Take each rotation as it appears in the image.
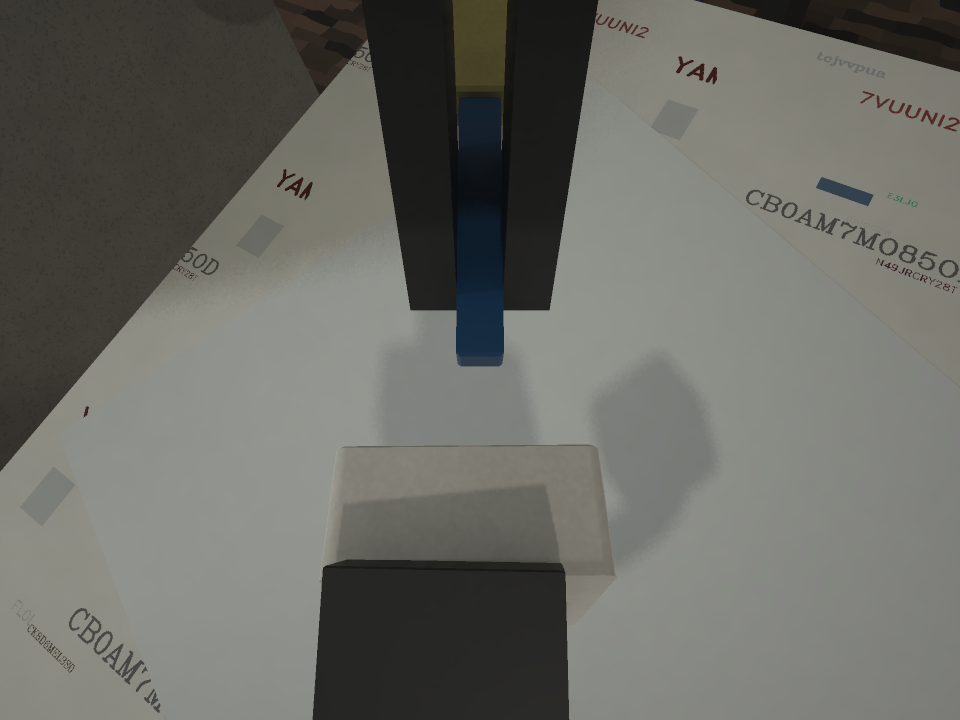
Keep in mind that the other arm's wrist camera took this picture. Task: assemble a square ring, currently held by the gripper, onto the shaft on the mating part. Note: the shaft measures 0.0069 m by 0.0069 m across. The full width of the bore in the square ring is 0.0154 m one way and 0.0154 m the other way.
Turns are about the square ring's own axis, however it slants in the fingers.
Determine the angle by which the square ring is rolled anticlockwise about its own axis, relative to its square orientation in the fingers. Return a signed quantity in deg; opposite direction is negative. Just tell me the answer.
-7
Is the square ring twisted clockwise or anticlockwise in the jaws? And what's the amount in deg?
Clockwise, 7°
